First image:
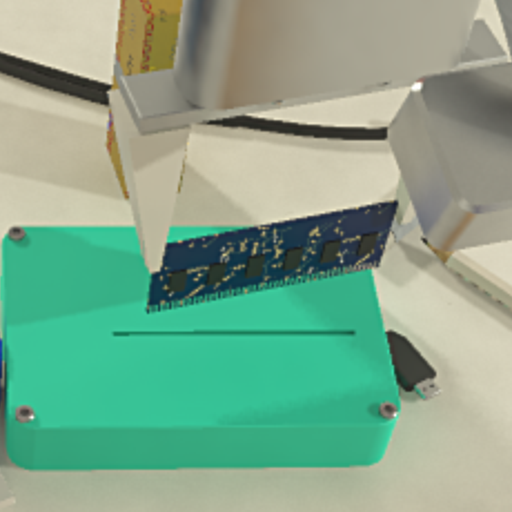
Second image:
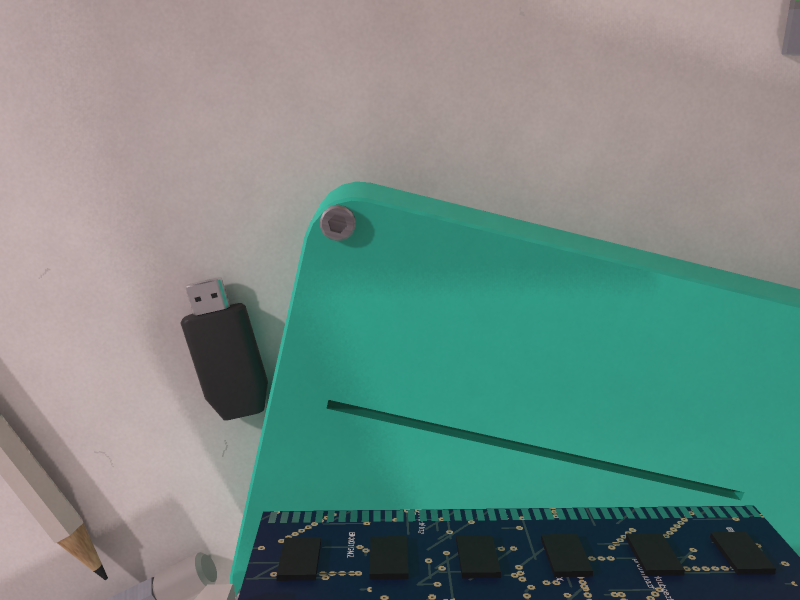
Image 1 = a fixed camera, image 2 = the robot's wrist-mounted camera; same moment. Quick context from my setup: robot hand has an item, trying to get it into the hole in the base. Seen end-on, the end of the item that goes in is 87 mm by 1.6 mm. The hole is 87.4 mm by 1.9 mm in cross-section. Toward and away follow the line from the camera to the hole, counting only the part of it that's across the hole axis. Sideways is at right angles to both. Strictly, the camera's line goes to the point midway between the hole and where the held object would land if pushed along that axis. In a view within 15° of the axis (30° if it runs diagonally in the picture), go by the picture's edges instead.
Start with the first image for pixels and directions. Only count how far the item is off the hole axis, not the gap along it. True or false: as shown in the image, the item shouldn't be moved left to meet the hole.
False

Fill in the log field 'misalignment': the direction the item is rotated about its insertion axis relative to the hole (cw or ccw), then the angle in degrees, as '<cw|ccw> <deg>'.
ccw 14

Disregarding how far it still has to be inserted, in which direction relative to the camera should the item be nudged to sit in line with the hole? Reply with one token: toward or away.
toward

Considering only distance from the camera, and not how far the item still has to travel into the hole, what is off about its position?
It is too far from the camera
